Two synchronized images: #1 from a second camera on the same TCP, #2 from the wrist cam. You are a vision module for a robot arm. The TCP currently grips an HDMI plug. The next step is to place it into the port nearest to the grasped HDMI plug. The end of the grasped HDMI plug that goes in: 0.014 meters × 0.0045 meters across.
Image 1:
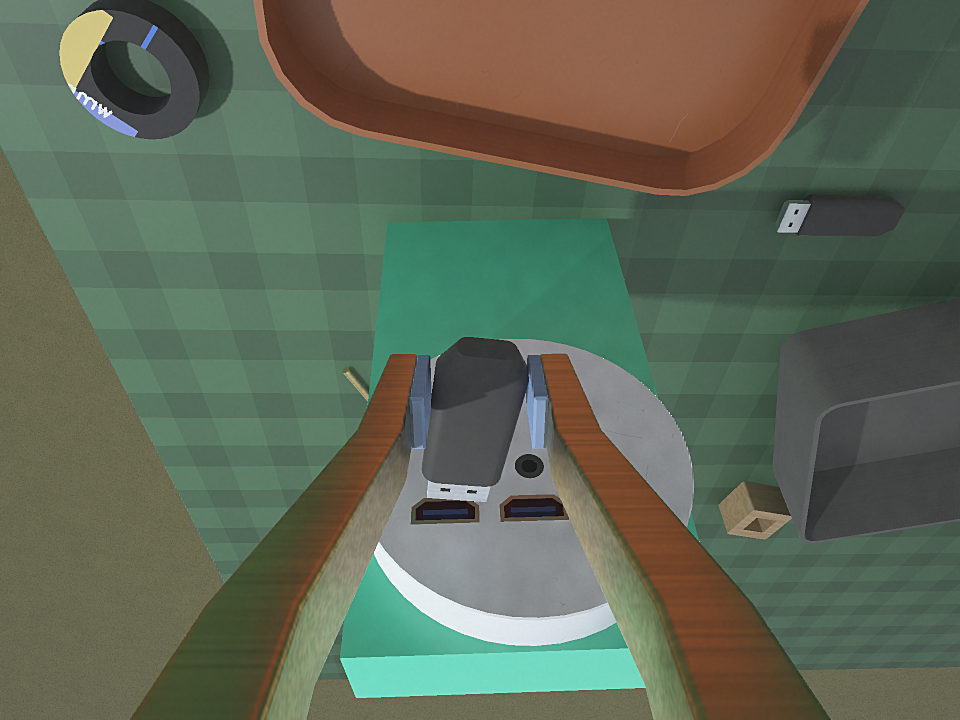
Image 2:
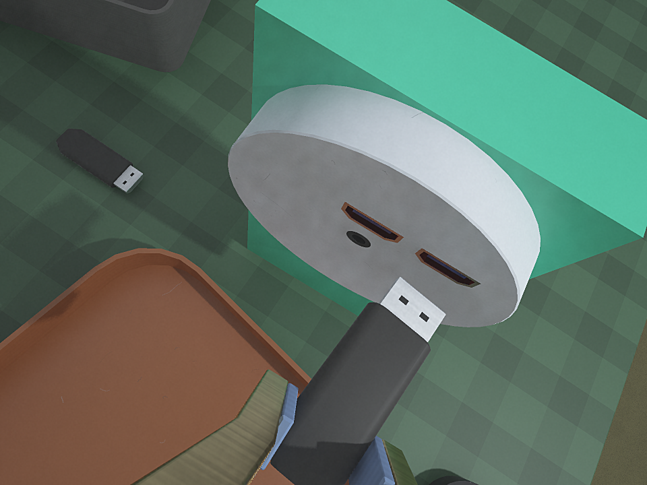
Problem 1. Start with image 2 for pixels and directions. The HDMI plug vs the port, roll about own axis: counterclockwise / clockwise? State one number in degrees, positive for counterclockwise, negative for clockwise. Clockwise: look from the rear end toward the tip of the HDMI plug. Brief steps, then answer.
Across its tip, its midline runs from [397, 278] to [442, 314]
Matched to the port, that would run from [396, 278] to [442, 314]
So it's rolled about 2° clockwise
So: -2
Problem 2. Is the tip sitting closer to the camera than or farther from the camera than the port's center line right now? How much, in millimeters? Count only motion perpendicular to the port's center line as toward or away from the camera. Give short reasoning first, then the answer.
Image 2: tip at [419, 296], port at [445, 269]
Image 1: tip at [456, 492], port at [445, 510]
Let g be the gap along the axis, d the offset away from image 2's camera, and s the offset to the right in image 2
s ≈ -2.6 mm
In image 2 it looks 8.6 mm out along the axis: 0.91 g + 0.41 d = 8.6
In image 1 it looks 3.9 mm out along the axis: 0.52 g + 0.84 d - 0.16 s = 3.9
Solving: g = 10.5 mm, d = -2.4 mm
So: 2.4 mm closer
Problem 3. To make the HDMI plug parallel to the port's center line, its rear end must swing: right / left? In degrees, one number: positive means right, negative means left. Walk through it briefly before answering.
Tip at [419, 296]
30 mm back along its center line: [347, 400]
If it were straight, that would be at [362, 411]
The difference has a component of 18.3 px left
At about 4.68 px/mm, that's 18.3 / 4.68 = 3.9 mm
Its rear end leans asin(3.9 / 30) = 7° that way, so its tip points right
So: +7
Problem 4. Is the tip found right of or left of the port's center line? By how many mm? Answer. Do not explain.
2.6 mm left
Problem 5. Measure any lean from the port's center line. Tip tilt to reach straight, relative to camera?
3° toward the camera.
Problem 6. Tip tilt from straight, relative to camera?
3° away from the camera.
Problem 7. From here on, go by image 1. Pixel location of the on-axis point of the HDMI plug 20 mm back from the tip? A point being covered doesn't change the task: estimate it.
[467, 442]
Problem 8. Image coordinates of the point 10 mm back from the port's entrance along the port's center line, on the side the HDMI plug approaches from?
[443, 488]
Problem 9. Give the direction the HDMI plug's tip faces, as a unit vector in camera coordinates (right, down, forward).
[-0.14, 0.68, 0.72]
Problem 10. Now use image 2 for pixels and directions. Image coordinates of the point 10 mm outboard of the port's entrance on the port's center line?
[428, 302]
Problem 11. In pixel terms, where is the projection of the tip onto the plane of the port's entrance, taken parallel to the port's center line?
[437, 261]
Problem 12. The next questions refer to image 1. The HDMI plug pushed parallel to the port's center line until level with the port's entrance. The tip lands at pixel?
[457, 515]
